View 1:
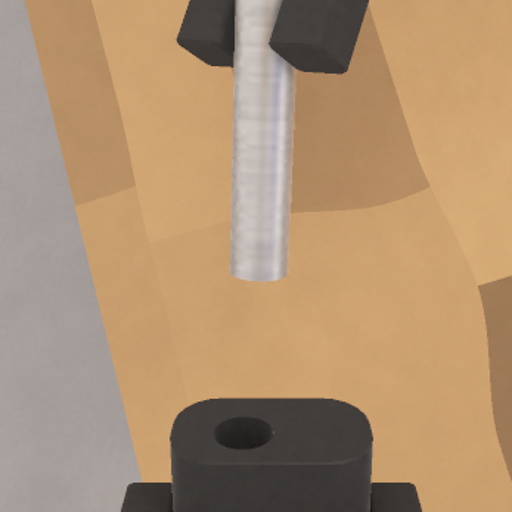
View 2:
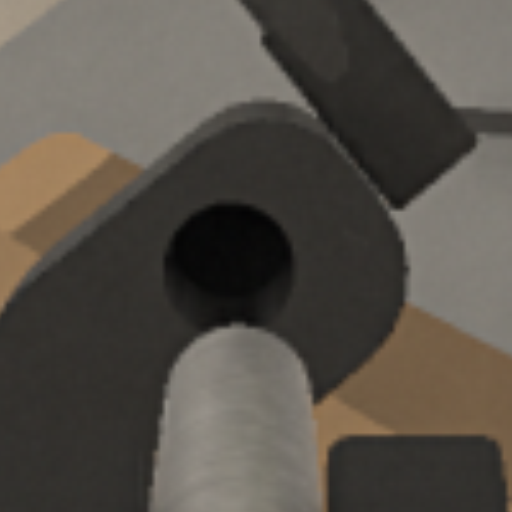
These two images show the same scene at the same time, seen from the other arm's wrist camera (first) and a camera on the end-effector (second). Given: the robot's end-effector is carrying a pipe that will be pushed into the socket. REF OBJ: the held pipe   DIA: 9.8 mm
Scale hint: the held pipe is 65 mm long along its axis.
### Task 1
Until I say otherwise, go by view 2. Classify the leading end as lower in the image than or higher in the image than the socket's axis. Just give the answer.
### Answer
lower

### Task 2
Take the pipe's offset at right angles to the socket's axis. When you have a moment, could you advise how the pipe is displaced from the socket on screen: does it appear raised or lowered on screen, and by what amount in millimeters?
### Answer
Lowered, 5 mm

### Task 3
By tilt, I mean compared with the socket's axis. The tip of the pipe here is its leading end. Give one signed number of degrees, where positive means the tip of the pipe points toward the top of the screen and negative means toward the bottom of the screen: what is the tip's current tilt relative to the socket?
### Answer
3

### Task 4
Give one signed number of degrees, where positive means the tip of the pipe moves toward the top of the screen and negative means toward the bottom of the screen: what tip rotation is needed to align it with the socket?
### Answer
-3

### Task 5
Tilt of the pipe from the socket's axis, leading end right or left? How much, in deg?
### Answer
0°

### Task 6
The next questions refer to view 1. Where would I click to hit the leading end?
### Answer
[258, 272]

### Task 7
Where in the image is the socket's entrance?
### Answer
[243, 432]

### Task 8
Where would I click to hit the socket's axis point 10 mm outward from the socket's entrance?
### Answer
[242, 380]

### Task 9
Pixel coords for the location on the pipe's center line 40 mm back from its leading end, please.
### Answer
[266, 26]

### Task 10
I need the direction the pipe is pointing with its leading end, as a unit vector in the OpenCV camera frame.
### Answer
[-0.03, 0.97, 0.24]

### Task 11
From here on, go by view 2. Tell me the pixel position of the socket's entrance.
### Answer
[229, 269]

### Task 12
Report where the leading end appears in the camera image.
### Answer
[238, 400]

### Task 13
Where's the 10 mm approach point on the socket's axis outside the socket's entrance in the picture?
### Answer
[228, 285]

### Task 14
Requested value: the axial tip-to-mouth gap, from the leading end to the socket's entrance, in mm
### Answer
28 mm

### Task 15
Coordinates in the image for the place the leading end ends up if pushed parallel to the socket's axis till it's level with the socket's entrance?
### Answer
[239, 340]

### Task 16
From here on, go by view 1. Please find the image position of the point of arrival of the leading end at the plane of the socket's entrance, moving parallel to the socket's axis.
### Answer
[259, 418]
